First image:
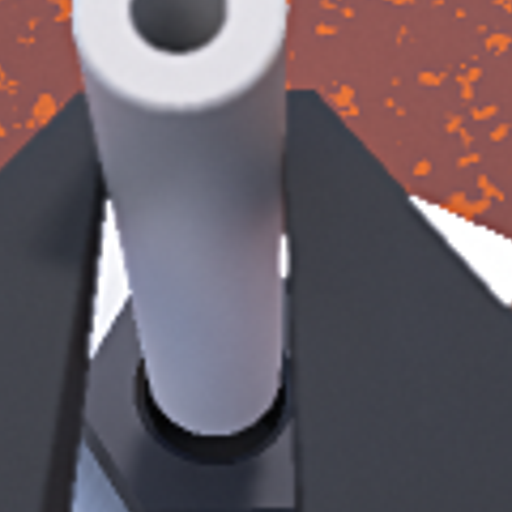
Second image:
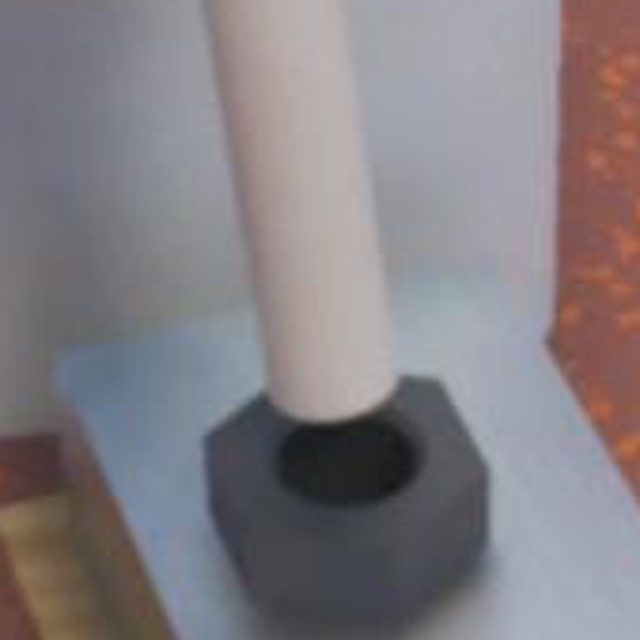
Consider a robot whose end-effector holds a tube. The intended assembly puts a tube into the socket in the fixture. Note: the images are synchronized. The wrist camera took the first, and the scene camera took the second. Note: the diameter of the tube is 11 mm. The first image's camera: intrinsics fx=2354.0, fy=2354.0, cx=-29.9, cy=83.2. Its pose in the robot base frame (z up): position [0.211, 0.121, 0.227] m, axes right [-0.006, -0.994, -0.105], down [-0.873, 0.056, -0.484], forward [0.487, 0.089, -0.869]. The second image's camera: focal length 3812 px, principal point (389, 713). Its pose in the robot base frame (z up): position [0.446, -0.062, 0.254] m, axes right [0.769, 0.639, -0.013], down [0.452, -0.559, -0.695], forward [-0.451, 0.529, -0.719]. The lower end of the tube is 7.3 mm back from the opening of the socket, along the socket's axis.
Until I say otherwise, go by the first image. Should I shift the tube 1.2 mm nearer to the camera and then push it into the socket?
No. That move goes the wrong way. Tilt the tube's top 9 degrees further from the camera, pivoting on its bottom. Shift the tube 1.2 mm further from the camera. Then slide it straight in.
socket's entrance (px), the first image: (214, 388)
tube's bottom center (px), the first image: (214, 370)
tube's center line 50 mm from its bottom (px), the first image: (196, 192)
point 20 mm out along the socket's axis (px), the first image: (210, 294)
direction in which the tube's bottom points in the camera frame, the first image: [0.12, 0.34, 0.93]
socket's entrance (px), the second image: (345, 452)
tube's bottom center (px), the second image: (332, 381)
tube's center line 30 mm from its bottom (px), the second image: (282, 70)
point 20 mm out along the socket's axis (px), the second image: (340, 269)
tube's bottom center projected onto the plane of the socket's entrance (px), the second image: (334, 446)
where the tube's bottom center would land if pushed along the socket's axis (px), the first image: (215, 402)
